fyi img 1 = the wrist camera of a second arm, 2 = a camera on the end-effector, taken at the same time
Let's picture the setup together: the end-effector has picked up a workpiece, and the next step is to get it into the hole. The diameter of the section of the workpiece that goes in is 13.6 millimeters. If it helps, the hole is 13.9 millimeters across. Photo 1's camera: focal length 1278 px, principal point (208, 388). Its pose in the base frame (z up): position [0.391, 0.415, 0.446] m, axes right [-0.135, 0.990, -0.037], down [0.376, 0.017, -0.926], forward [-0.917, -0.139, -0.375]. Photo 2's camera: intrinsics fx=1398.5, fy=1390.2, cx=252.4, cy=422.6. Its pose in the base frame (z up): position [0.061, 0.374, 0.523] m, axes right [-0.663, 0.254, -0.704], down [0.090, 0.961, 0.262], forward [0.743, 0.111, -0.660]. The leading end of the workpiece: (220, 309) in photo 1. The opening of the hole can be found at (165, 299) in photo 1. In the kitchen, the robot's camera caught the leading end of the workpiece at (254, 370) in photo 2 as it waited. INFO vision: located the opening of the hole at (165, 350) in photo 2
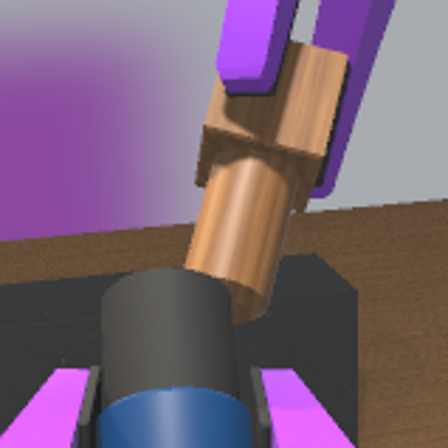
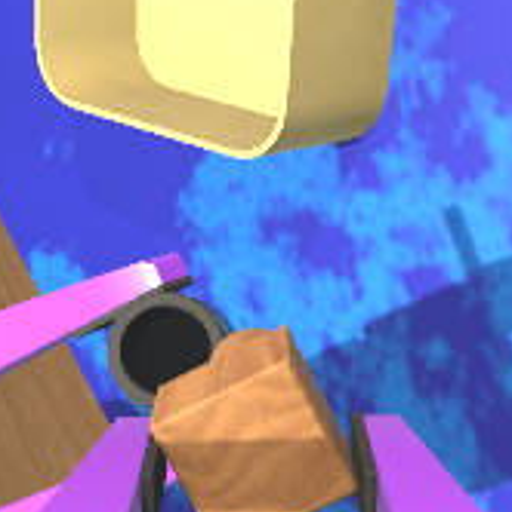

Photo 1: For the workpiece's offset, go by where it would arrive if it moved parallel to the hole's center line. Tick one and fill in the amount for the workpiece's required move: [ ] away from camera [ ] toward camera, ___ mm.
Toward camera, 12 mm
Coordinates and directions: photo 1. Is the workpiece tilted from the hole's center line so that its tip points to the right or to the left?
Left
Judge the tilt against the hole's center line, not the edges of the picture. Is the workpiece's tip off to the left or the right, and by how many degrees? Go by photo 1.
The left, 18°
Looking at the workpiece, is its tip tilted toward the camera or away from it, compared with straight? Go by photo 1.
away
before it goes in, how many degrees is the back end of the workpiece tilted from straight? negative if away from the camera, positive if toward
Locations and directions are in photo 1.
+4°
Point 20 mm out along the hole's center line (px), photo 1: (158, 178)
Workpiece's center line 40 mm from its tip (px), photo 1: (278, 84)
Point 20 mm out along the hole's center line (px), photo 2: (150, 339)
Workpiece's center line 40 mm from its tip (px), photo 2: (254, 454)
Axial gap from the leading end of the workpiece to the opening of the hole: 4 mm
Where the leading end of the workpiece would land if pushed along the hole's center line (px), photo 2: (255, 371)
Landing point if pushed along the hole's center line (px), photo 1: (222, 334)
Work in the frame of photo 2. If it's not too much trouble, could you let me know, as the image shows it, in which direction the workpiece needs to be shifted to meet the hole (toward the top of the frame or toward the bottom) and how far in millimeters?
Toward the top of the frame, 3 mm
